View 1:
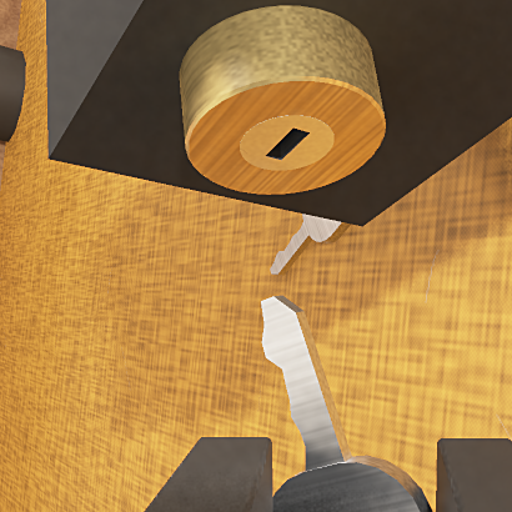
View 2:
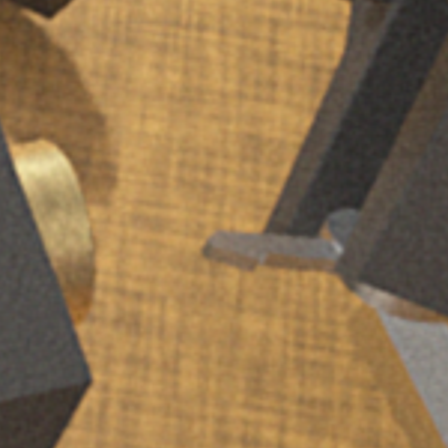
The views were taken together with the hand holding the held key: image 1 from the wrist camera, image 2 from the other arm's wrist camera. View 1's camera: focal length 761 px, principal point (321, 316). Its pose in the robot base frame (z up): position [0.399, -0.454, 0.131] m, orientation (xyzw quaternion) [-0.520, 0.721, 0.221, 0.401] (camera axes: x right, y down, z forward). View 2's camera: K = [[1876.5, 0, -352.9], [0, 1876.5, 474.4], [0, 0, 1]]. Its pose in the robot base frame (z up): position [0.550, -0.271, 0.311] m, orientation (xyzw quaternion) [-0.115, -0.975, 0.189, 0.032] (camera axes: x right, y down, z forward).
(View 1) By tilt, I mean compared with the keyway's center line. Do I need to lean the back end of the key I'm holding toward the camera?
Yes.

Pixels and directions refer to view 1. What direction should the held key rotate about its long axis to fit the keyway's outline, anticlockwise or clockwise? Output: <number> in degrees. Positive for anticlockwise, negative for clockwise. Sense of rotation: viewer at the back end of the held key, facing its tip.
23

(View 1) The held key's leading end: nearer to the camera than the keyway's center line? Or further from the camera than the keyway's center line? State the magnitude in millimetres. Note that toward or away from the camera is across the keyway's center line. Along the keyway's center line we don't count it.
5.6 mm further

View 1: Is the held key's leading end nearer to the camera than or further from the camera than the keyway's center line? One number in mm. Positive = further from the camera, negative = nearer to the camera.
5.6

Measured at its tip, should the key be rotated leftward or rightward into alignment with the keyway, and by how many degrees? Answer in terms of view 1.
Rightward, 10°

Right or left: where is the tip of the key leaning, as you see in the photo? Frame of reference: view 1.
left

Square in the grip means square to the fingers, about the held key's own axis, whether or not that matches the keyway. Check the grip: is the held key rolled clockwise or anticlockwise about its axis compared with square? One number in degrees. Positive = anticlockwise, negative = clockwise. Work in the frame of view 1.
25
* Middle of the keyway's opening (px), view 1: (287, 144)
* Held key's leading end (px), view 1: (271, 298)
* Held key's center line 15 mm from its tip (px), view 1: (307, 406)
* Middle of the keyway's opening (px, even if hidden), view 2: (59, 234)
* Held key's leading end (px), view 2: (206, 249)
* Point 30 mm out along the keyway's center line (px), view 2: (256, 192)
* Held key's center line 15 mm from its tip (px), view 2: (293, 256)
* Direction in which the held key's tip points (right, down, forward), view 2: [-0.94, -0.03, -0.35]
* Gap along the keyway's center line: 19.5 mm
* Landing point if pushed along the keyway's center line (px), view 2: (76, 276)
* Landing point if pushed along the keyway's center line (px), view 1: (255, 170)
